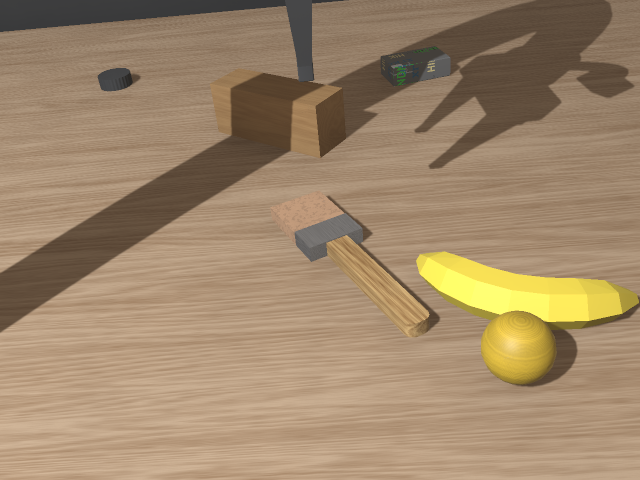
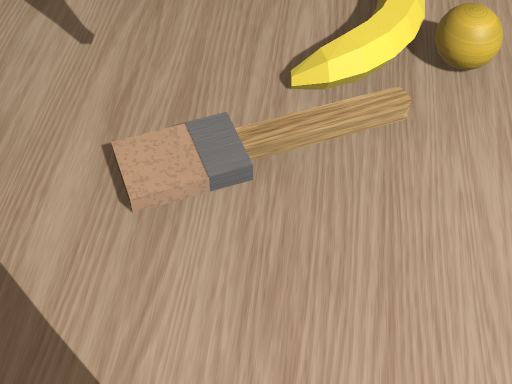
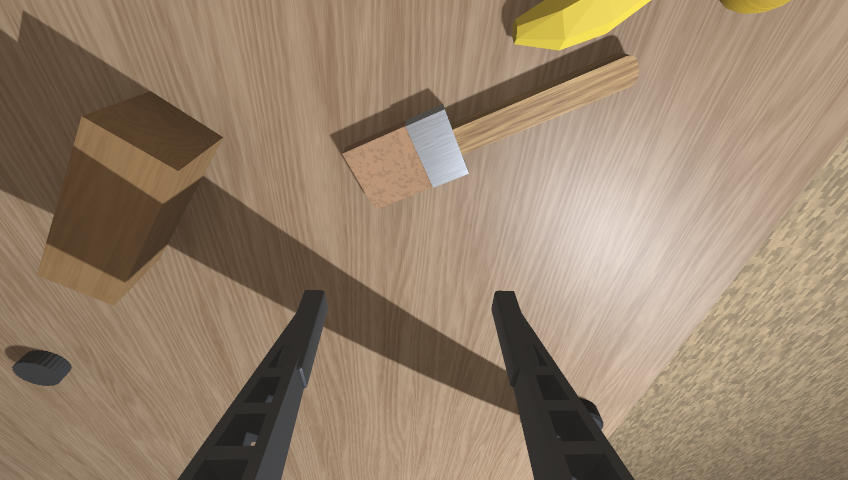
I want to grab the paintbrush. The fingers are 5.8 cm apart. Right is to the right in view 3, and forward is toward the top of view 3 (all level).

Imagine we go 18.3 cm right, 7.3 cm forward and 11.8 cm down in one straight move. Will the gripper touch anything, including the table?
No.
